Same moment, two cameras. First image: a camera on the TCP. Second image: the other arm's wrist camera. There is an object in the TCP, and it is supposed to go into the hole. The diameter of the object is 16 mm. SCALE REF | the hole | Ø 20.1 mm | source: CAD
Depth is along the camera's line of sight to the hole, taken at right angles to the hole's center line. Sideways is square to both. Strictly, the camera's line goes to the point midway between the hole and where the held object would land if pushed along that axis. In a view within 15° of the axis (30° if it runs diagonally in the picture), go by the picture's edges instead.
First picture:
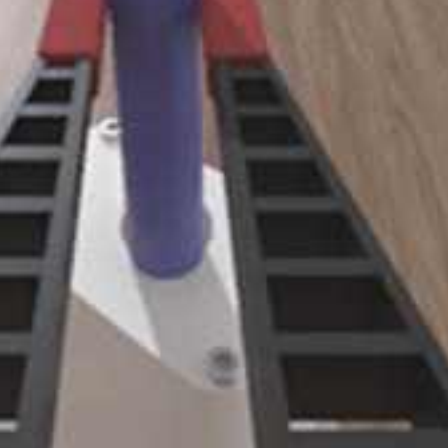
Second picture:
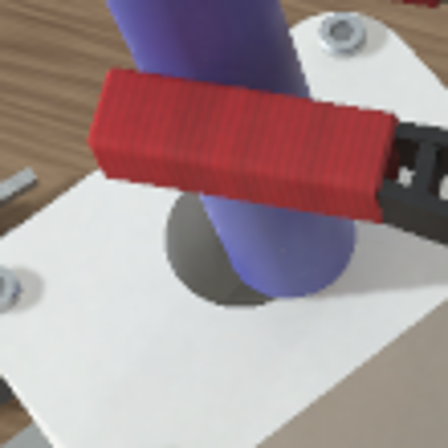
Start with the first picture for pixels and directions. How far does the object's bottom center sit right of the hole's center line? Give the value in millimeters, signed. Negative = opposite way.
0
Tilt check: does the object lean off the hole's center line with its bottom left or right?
Right
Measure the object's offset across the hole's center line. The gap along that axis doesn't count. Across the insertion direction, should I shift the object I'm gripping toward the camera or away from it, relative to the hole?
I should shift it away from the camera.
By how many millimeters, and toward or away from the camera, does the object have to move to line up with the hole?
6 mm away from the camera.
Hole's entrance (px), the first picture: (166, 225)
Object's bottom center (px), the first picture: (166, 245)
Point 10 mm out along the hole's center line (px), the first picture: (166, 188)
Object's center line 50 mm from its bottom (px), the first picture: (155, 36)
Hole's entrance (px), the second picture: (244, 233)
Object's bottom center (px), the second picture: (291, 238)
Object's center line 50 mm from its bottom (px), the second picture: (219, 59)
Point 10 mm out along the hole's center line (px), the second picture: (231, 199)
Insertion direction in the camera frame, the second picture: [0.01, 0.34, 0.94]
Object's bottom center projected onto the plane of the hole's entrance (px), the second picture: (293, 242)
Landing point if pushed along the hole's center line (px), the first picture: (166, 250)
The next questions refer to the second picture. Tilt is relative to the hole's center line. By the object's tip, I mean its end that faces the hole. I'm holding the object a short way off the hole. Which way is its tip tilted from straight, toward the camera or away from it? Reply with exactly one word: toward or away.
away
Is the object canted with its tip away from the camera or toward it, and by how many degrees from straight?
Tip away from the camera, 2°
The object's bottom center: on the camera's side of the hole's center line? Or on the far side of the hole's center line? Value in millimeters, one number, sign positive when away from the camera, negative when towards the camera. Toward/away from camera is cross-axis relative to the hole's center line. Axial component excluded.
-3
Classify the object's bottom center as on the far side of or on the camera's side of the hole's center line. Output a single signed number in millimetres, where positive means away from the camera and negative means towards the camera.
-3
